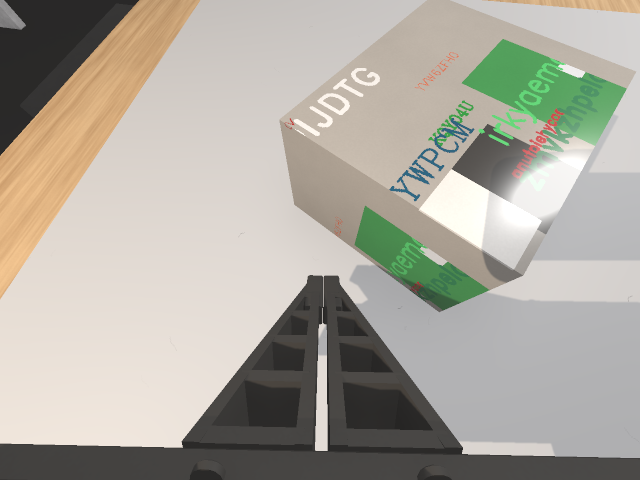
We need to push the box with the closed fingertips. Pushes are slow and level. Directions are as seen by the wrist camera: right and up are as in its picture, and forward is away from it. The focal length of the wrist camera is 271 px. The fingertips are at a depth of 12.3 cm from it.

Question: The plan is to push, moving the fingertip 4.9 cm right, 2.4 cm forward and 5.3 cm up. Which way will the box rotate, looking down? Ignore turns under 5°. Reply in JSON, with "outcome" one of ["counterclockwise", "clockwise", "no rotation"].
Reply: {"outcome": "no rotation"}
